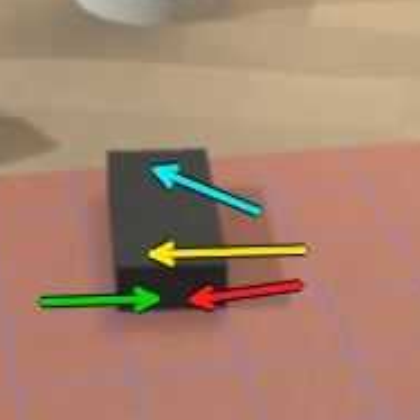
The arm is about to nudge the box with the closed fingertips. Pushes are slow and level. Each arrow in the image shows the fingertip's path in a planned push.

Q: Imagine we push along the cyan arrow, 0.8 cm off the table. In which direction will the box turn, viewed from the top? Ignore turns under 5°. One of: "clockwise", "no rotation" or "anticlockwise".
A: anticlockwise
